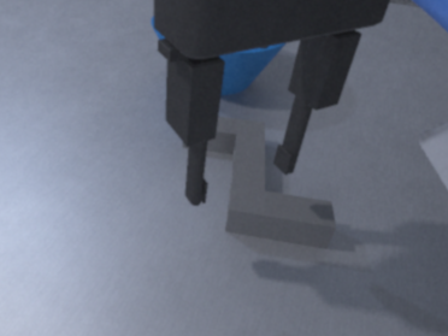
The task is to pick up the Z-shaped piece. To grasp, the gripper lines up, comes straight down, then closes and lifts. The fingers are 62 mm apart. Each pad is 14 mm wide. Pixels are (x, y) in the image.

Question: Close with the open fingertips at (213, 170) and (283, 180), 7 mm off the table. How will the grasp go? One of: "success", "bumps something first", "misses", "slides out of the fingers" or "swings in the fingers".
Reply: success
